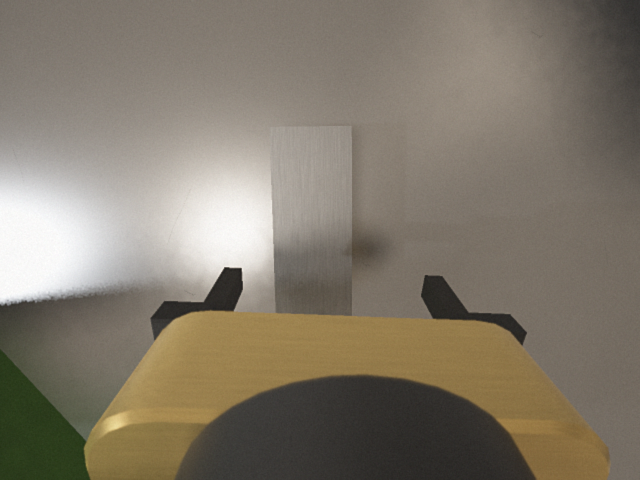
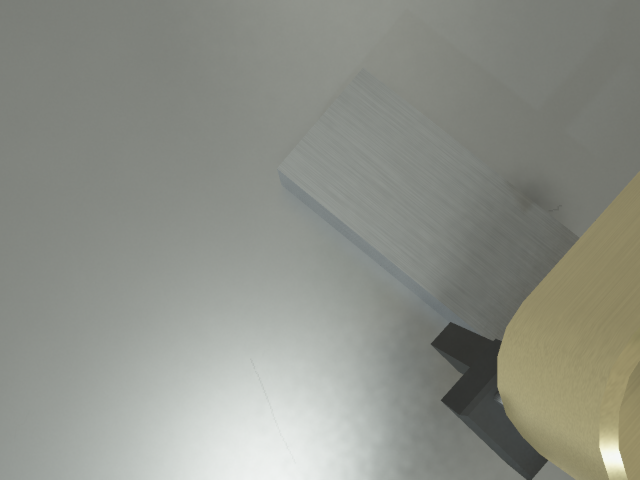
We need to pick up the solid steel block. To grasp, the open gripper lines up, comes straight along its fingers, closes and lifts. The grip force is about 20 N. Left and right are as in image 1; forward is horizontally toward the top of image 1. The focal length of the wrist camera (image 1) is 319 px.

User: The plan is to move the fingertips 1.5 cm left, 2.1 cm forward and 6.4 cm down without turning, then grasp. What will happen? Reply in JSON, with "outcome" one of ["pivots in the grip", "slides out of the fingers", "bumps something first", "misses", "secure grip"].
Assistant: {"outcome": "secure grip"}

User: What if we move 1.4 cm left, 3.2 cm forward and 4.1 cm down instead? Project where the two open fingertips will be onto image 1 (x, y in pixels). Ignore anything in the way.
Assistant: [233, 209] and [380, 215]

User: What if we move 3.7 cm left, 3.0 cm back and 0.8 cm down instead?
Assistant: [176, 330] and [345, 336]

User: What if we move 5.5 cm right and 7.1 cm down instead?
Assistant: [342, 253] and [465, 258]

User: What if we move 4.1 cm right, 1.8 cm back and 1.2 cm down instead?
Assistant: [325, 305] and [489, 311]

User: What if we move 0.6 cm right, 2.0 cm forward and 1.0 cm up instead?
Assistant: [250, 241] and [446, 249]

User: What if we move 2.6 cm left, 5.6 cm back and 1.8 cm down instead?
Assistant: [206, 367] and [362, 372]

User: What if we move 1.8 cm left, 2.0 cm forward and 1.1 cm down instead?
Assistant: [211, 235] and [383, 242]

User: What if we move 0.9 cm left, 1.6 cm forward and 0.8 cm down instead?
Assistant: [228, 244] and [402, 251]
